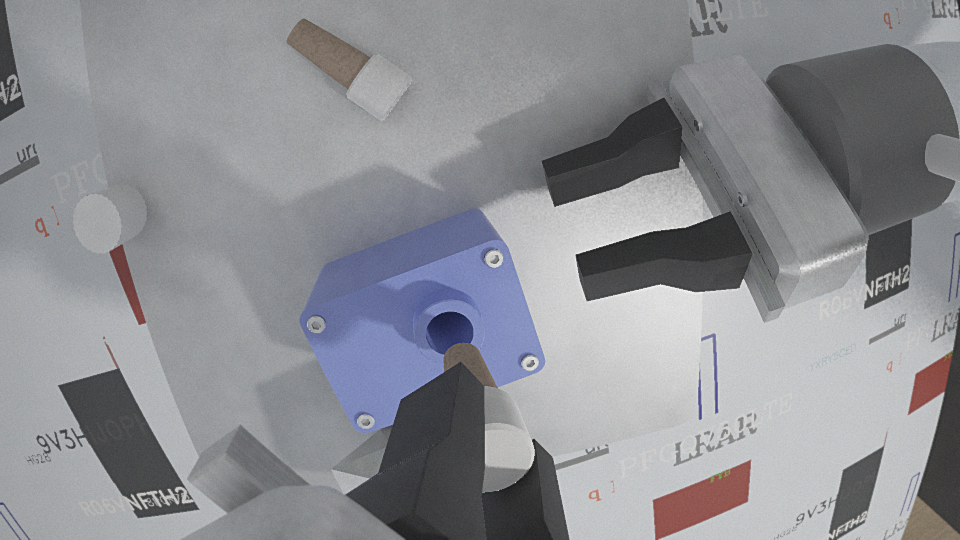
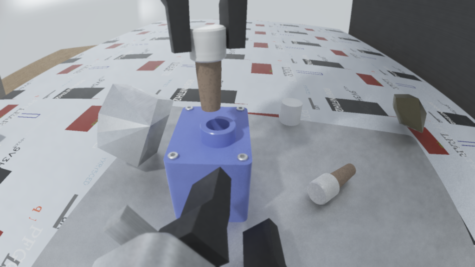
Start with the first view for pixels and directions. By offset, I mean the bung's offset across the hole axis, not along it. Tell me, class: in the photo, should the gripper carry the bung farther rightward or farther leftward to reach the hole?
It should carry it farther leftward.
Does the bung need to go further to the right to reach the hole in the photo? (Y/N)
N
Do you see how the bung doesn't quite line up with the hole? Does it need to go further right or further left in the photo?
It needs to go further left.
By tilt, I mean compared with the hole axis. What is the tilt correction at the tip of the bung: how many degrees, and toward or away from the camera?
2° away from the camera
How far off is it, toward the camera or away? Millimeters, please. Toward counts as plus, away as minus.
-4 mm
